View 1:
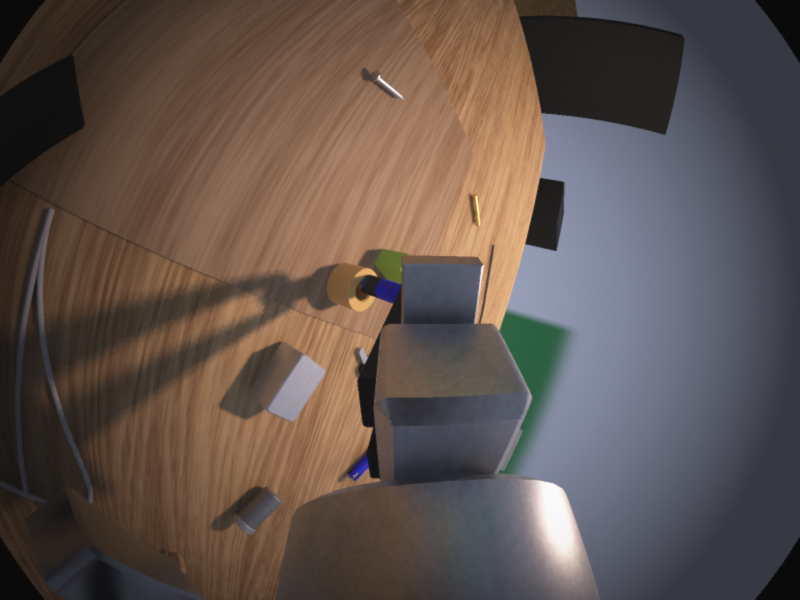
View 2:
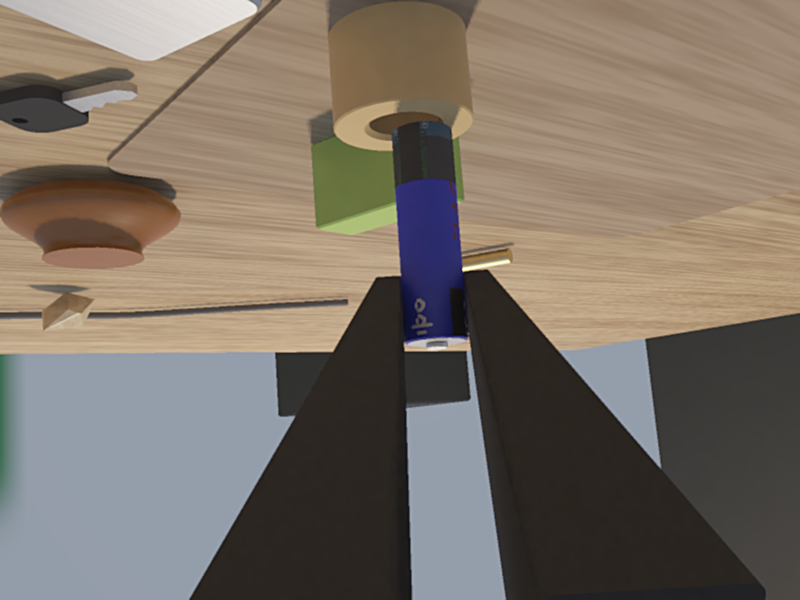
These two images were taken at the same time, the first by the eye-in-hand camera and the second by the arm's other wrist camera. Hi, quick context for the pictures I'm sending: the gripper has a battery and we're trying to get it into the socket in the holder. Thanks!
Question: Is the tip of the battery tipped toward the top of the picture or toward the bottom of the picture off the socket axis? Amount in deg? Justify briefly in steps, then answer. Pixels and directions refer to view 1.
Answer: Tip at (367, 283)
20 mm back along its center line: (388, 291)
If it were straight, that would be at (389, 290)
The difference has a component of 0.7 px toward the bottom of the picture
At about 1.46 px/mm, that's 0.7 / 1.46 = 0.5 mm
Its tail end leans asin(0.5 / 20) = 1° that way, so its tip points toward the top of the picture
Answer: 1° up
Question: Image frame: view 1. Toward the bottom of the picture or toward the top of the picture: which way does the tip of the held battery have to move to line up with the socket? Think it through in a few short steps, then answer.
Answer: Tip at (367, 283), socket at (364, 290)
Gap along the axis ≈ 0.3 mm
Pushed straight in, it lands at (366, 283)
Its miss has a component of 7.1 px toward the top of the picture
Scale that way ≈ 1.38 px/mm
Offset = 7.1 / 1.38 = 5.1 mm
Answer: down
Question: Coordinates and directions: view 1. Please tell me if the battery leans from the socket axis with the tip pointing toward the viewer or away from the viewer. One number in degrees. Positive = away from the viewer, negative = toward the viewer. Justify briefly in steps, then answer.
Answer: If it were straight, the battery would be seen about 51° from end-on
It's seen about 50° from end-on
Its tail end leans 51 - 50 = 1° toward the viewer, so its tip points away from the viewer
Answer: 1
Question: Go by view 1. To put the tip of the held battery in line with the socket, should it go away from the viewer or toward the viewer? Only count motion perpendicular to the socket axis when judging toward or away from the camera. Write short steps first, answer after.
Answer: View 1: tip at (367, 283), socket at (364, 290)
View 2: tip at (421, 132), socket at (403, 127)
Let g be the gap along the axis, d the offset away from view 1's camera, and s the offset downward in view 1
s ≈ -5.1 mm
In view 1 it looks 0.7 mm out along the axis: 0.78 g + 0.63 d + 0.01 s = 0.7
In view 2 it looks 4.0 mm across the axis (right is positive): -0.51 d - 0.86 s = 4.0
Solving: g = 0.4 mm, d = 0.8 mm
Answer: toward
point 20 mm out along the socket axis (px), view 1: (385, 297)
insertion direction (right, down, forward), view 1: [-0.81, -0.26, 0.52]
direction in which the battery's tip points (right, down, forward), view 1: [-0.80, -0.28, 0.54]
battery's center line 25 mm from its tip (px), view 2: (428, 234)
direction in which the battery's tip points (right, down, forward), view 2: [-0.06, -0.98, 0.19]
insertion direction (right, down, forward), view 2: [-0.08, -0.98, 0.16]
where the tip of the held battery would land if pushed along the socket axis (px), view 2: (421, 130)
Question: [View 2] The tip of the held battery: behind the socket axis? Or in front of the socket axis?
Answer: behind
